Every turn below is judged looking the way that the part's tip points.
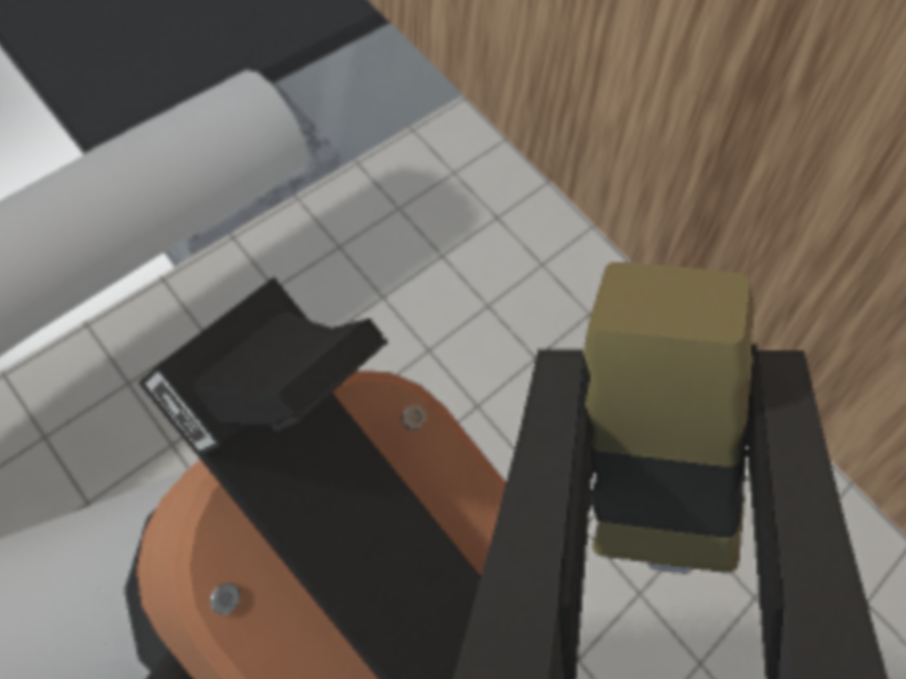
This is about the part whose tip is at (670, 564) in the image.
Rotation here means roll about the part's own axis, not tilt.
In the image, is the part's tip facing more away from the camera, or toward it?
Away
